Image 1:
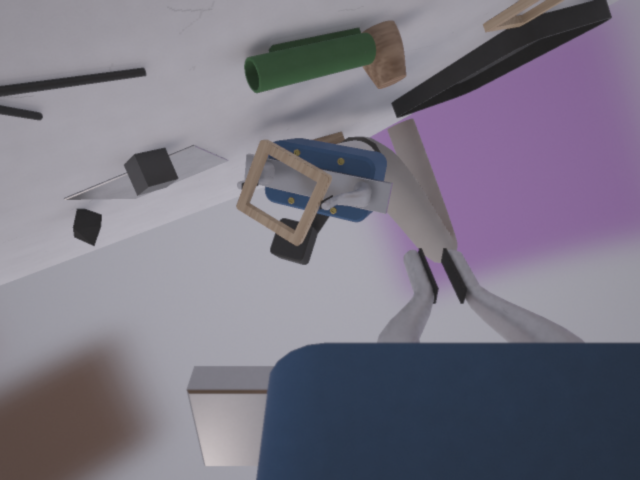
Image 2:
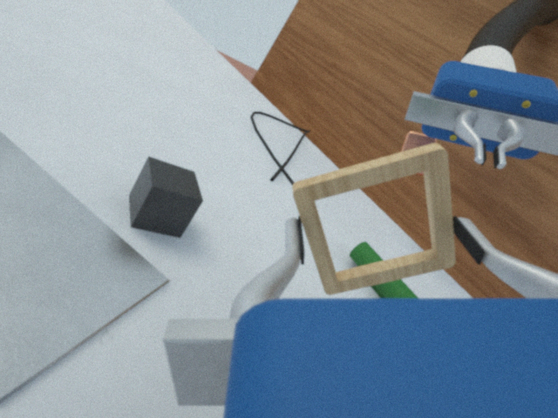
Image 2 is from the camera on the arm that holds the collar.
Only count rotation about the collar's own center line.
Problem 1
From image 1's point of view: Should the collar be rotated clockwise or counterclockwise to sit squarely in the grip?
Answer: counterclockwise
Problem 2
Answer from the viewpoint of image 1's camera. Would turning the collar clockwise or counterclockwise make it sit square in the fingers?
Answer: counterclockwise
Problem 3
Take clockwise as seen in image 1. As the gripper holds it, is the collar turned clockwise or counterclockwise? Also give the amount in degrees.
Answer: 17° clockwise
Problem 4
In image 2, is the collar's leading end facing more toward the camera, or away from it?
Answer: away
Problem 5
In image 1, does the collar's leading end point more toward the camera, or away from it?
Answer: toward
